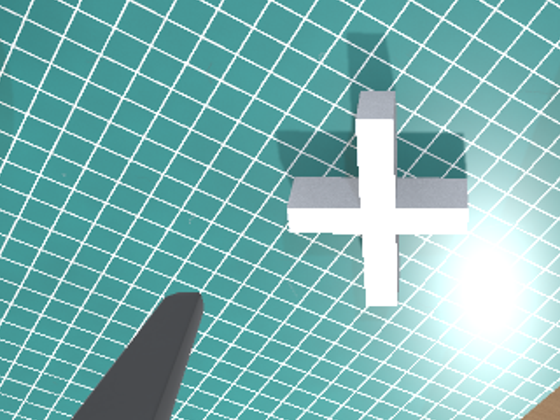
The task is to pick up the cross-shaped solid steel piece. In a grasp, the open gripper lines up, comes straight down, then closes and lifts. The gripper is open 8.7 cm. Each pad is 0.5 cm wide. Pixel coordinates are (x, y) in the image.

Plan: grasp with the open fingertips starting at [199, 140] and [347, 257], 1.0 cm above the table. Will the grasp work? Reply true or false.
false
